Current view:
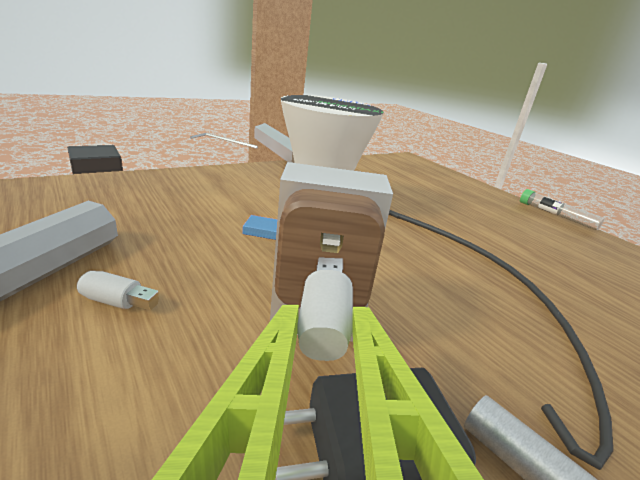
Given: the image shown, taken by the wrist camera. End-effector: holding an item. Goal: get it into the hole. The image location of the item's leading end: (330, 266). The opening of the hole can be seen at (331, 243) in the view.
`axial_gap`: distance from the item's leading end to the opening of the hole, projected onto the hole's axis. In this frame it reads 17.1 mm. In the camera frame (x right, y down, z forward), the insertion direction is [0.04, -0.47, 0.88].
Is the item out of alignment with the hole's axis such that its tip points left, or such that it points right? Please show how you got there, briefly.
Tip at (330, 266)
30 mm back along its center line: (325, 324)
If it were straight, that would be at (328, 325)
The difference has a component of 3.5 px left
At about 3.69 px/mm, that's 3.5 / 3.69 = 0.9 mm
Its rear end leans asin(0.9 / 30) = 2° that way, so its tip points right
Final answer: right
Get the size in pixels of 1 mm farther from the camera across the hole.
2.3
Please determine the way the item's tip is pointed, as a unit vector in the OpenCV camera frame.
[0.07, -0.46, 0.89]
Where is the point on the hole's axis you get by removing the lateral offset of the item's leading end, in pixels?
(330, 267)
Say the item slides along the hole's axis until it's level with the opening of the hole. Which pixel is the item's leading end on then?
(331, 243)
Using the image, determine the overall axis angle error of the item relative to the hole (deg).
2°
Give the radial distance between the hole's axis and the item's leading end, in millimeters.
0.1 mm
